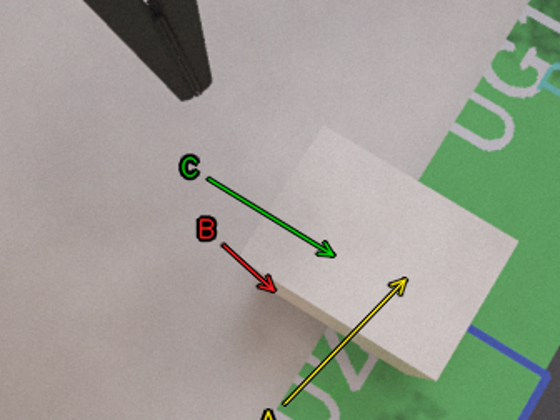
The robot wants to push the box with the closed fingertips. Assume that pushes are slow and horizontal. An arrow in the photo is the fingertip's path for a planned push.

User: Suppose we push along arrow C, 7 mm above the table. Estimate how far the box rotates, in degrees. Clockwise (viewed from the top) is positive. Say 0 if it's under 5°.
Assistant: 0
